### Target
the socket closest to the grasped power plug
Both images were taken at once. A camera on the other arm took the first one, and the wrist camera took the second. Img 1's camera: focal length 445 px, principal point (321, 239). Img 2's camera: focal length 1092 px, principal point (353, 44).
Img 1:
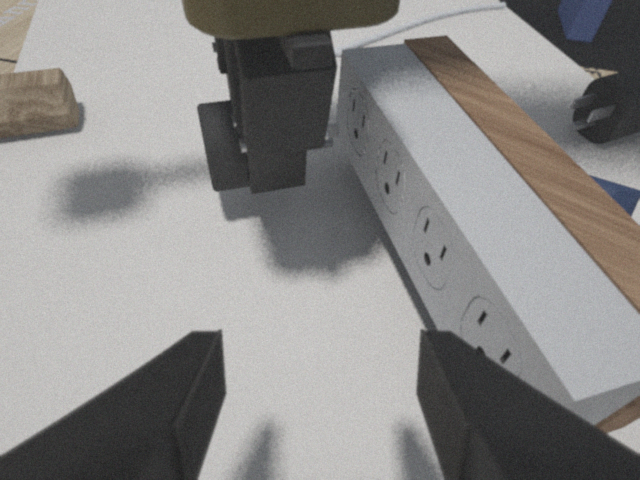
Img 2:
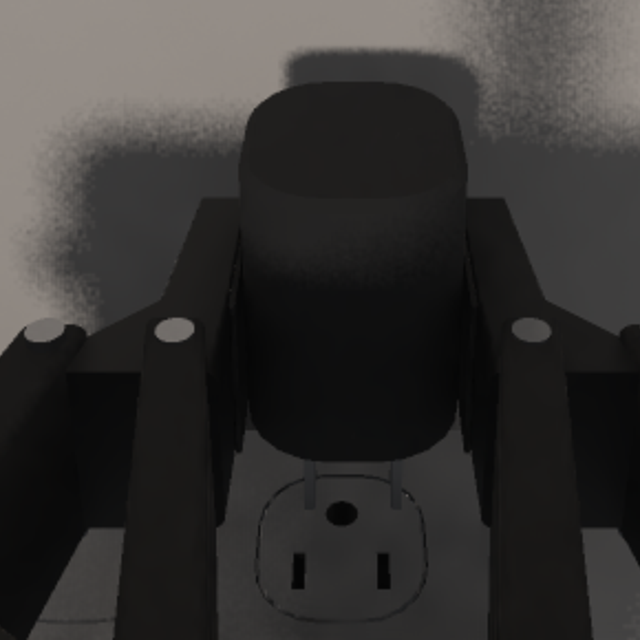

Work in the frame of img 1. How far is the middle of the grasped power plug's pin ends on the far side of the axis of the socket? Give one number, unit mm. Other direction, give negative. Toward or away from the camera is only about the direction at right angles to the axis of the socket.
3.8
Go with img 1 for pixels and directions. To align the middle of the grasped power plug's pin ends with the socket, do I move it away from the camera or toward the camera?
toward
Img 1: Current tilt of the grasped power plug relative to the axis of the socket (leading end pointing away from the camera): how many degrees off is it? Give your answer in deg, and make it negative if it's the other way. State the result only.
0.0
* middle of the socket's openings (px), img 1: (357, 122)
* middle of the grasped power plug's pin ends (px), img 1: (333, 131)
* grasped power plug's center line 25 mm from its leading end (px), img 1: (279, 138)
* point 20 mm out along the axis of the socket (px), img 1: (315, 128)
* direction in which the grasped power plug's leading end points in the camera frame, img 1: [0.96, -0.19, 0.22]
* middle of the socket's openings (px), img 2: (341, 543)
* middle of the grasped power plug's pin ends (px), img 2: (353, 469)
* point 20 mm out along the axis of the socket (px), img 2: (341, 441)
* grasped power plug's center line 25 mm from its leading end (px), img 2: (353, 336)
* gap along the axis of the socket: 10.8 mm
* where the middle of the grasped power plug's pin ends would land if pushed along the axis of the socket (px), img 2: (353, 523)
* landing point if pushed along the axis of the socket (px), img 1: (355, 127)
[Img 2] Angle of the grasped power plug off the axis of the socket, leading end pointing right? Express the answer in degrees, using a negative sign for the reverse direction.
0.0
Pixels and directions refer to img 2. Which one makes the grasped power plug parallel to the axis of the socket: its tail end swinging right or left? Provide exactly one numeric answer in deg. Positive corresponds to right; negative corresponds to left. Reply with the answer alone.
0.0
